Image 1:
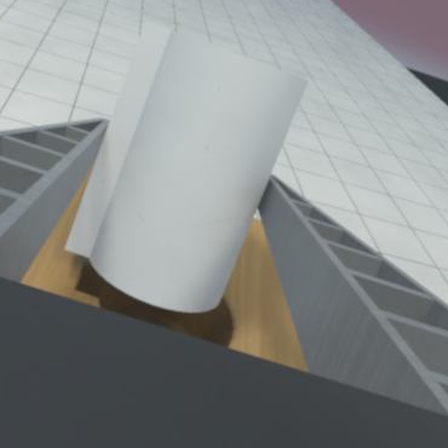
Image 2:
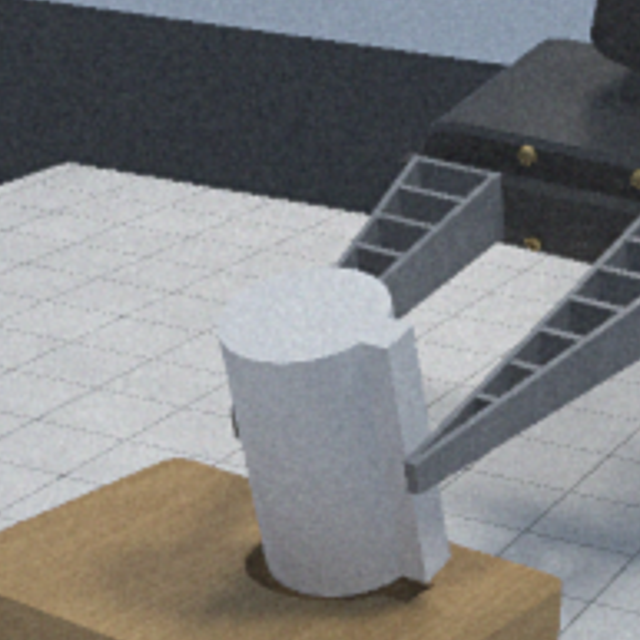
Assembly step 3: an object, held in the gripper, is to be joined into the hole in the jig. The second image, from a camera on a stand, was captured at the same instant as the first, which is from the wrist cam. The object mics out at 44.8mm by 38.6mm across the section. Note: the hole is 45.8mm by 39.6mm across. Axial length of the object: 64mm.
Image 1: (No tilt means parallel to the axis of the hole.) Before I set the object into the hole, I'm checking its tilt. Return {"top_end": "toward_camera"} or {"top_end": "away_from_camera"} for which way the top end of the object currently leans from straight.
{"top_end": "away_from_camera"}

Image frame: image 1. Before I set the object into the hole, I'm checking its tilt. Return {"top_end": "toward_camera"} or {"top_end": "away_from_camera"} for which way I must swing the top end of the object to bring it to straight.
{"top_end": "toward_camera"}

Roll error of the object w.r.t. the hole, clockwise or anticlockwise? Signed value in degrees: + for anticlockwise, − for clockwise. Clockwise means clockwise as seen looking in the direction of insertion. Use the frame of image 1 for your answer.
1

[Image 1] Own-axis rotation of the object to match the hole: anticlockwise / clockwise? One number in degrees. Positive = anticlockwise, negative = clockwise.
-1

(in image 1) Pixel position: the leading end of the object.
(155, 272)

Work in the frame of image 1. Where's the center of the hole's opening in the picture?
(168, 305)

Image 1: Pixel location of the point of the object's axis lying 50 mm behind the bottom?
(219, 104)

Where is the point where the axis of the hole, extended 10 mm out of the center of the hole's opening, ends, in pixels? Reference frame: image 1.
(179, 279)

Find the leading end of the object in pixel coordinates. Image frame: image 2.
(347, 542)

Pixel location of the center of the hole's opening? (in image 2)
(328, 562)

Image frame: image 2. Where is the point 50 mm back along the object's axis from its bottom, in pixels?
(313, 365)

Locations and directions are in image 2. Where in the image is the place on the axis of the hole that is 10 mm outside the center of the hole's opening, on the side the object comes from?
(330, 523)

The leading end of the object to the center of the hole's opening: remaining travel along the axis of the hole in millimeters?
7.8 mm

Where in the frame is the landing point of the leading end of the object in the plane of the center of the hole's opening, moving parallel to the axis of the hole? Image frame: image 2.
(346, 573)

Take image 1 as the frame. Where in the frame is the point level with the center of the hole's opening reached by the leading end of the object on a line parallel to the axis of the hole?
(147, 293)

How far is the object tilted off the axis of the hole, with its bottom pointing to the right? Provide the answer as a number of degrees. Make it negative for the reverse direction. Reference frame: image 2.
10

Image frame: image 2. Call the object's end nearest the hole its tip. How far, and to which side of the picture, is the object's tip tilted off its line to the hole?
10° to the right

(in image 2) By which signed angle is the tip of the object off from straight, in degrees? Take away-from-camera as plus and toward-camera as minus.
+14°
